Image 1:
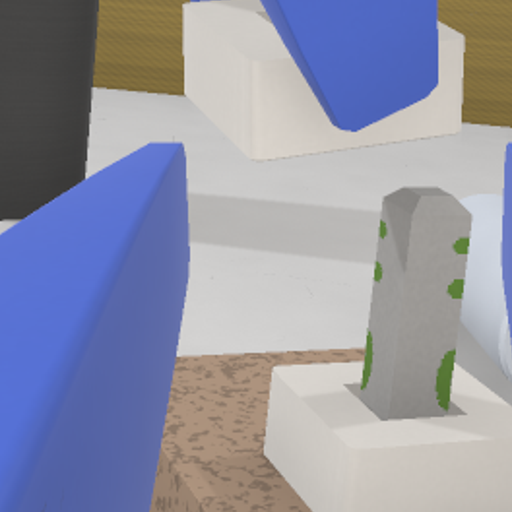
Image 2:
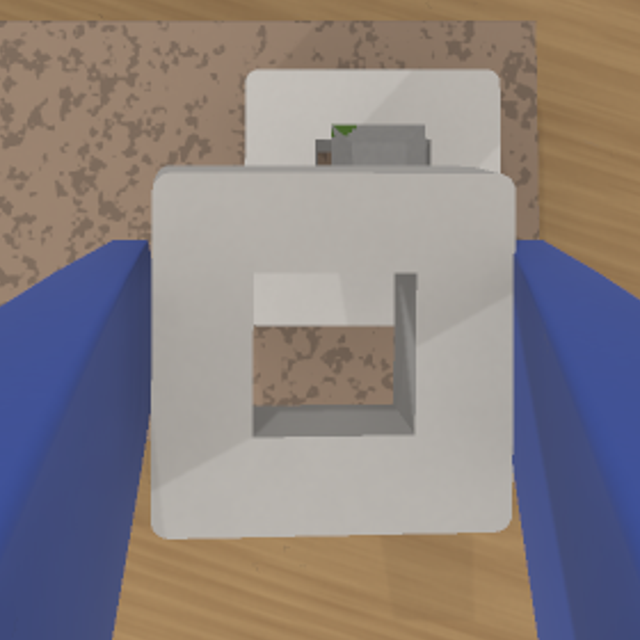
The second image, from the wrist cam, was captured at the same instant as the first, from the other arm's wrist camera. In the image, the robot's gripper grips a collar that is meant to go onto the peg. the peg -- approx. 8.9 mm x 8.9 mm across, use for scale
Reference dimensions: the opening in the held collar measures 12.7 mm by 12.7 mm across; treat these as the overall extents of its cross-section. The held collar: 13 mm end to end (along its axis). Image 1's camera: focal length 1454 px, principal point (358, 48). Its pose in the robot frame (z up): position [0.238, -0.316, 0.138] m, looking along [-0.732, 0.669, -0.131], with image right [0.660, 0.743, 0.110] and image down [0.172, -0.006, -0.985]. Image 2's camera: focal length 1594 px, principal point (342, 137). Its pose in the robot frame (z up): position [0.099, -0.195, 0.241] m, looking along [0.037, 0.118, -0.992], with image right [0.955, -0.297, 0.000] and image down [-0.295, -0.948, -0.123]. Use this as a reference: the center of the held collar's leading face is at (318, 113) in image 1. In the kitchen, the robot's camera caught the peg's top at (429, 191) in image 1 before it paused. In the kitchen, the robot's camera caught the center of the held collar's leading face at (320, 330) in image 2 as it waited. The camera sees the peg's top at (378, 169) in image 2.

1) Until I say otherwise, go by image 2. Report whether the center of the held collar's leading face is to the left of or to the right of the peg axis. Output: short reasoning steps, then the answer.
Lower end at (320, 330), peg at (378, 169)
Gap along the axis ≈ 9.1 mm
Pushed straight on, it lands at (321, 331)
Its miss has a component of 57.4 px to the left
Scale that way ≈ 10.93 px/mm
Offset = 57.4 / 10.93 = 5.3 mm
Answer: left
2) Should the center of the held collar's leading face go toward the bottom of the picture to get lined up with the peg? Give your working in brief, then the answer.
Lower end at (320, 330), peg at (378, 169)
Gap along the axis ≈ 9.1 mm
Pushed straight on, it lands at (321, 331)
Its miss has a component of 161.9 px toward the bottom of the picture
Scale that way ≈ 10.94 px/mm
Offset = 161.9 / 10.94 = 14.8 mm
Answer: no
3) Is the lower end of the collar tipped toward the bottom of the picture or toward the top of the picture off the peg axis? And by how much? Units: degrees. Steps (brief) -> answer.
Lower end at (320, 330)
10 mm back along its center line: (331, 349)
If it were straight, that would be at (318, 330)
The difference has a component of 19.1 px toward the bottom of the picture
At about 12.75 px/mm, that's 19.1 / 12.75 = 1.5 mm
Its top leans asin(1.5 / 10) = 9° that way, so its lower end points toward the top of the picture
Answer: up, 9 degrees
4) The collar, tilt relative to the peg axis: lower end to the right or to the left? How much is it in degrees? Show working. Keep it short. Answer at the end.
Lower end at (320, 330)
10 mm back along its center line: (331, 349)
If it were straight, that would be at (318, 330)
The difference has a component of 13.2 px to the right
At about 12.65 px/mm, that's 13.2 / 12.65 = 1.0 mm
Its top leans asin(1.0 / 10) = 6° that way, so its lower end points to the left
Answer: left, 6 degrees
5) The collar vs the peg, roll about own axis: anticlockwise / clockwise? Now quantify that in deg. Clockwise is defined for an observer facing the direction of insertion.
0 degrees
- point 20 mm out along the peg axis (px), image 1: (447, 42)
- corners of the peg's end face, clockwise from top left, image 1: (404, 186), (436, 186), (453, 196), (421, 196)
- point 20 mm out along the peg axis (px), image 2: (384, 143)
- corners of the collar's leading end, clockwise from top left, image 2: (154, 165), (484, 166), (481, 492), (152, 498)
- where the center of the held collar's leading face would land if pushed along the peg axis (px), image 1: (310, 180)
